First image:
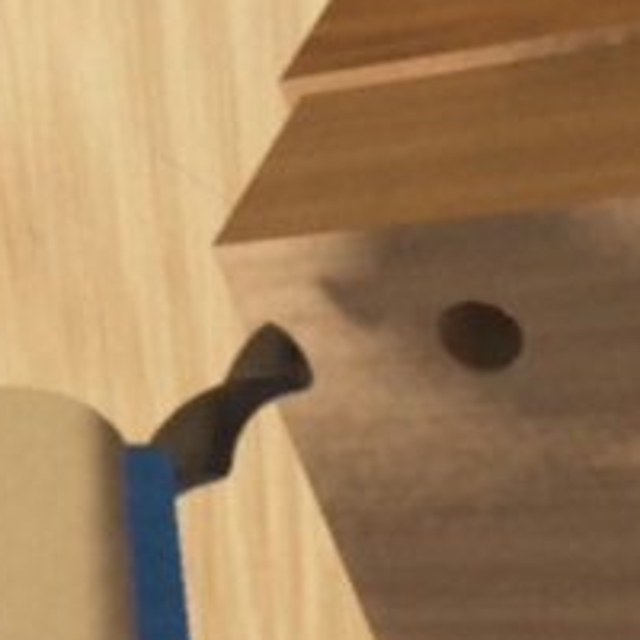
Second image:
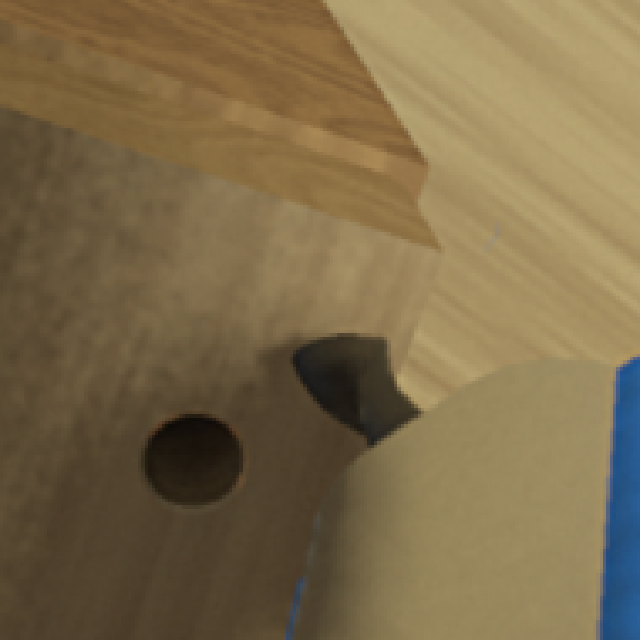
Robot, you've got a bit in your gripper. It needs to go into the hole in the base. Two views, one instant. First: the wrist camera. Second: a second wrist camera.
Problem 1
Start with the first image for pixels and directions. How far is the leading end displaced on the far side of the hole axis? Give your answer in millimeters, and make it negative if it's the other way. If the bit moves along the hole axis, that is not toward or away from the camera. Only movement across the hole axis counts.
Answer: 3
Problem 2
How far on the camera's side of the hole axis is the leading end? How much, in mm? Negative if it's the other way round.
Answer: -3
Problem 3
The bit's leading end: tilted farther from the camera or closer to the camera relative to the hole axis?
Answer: Farther
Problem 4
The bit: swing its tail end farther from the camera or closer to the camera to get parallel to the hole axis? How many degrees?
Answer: Farther, 11.1 degrees
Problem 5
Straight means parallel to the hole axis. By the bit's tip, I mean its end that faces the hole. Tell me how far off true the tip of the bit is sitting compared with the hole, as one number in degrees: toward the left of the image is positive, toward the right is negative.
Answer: -8.4°
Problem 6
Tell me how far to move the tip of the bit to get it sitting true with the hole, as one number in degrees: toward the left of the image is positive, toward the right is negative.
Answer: 8.4°
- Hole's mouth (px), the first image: (479, 338)
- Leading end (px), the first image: (287, 354)
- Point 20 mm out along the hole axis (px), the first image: (393, 543)
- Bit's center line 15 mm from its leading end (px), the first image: (190, 455)
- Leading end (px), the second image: (335, 354)
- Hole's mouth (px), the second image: (193, 462)
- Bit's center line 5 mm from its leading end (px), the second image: (366, 385)
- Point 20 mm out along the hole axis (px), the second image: (211, 590)
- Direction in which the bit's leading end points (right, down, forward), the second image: [-0.46, -0.33, 0.82]
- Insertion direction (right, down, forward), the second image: [-0.26, -0.27, 0.93]
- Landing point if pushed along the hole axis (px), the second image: (325, 324)
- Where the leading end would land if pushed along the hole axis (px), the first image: (316, 299)
